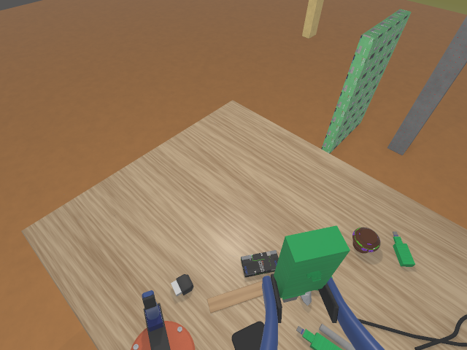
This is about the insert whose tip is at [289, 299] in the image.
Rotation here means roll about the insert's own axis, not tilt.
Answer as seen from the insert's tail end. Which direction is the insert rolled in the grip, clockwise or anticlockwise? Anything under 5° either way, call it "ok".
anticlockwise

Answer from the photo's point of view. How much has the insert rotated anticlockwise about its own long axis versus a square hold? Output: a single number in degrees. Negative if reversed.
13
